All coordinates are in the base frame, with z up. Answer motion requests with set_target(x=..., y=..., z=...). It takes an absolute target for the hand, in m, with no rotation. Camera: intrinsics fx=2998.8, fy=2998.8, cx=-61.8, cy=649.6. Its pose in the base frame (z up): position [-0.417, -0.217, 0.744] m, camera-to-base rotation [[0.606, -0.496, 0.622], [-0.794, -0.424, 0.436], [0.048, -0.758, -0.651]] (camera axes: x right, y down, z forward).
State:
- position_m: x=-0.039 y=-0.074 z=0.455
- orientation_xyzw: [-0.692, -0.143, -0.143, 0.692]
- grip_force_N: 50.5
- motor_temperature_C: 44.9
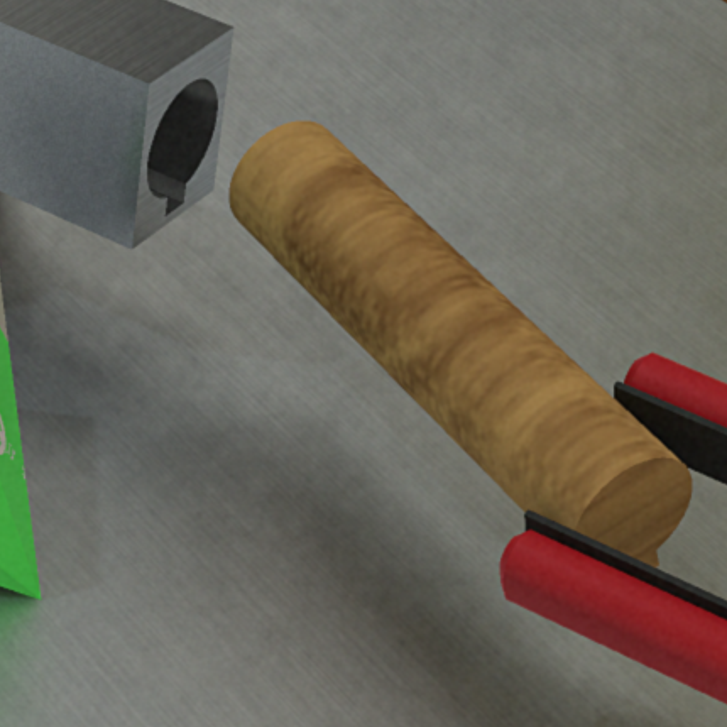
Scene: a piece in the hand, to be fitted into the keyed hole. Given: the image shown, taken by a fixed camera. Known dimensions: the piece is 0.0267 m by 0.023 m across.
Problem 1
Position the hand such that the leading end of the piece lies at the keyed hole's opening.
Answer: set_target(x=-0.041, y=-0.053, z=0.455)
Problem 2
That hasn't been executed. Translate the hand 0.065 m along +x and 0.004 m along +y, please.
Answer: set_target(x=0.026, y=-0.070, z=0.455)
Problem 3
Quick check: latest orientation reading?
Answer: [-0.692, -0.143, -0.143, 0.692]
